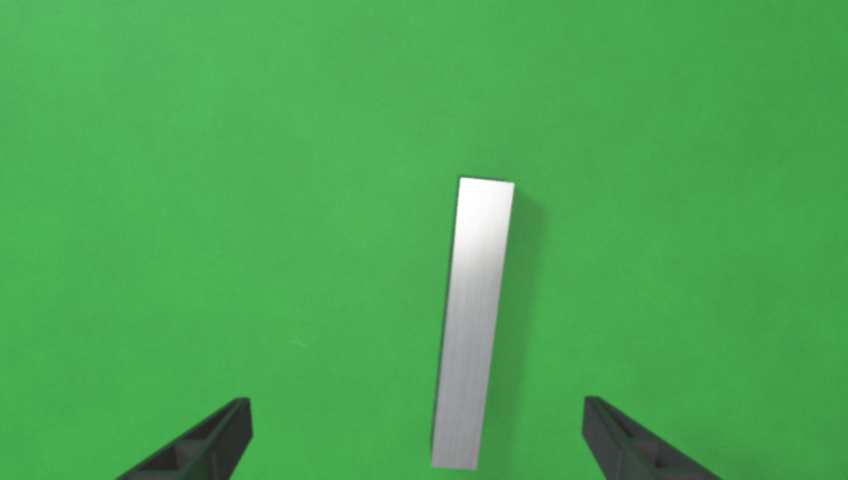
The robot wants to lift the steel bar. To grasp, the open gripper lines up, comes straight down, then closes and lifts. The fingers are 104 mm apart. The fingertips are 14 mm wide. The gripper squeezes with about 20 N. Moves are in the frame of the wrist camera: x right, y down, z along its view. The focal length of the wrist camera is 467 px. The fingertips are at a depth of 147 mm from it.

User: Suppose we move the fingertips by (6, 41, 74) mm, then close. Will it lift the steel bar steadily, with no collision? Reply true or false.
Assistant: false
